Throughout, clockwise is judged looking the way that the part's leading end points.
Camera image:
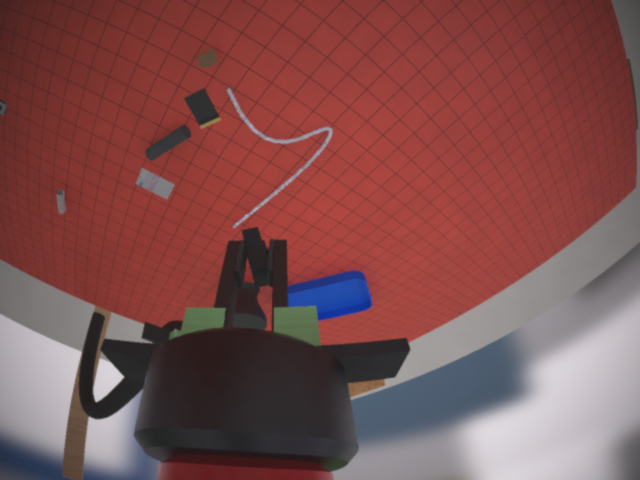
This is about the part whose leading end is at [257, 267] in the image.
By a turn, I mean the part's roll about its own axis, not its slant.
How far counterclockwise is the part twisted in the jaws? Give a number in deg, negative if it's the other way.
16
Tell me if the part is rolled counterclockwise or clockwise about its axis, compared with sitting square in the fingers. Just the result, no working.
counterclockwise
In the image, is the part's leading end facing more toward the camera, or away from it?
away
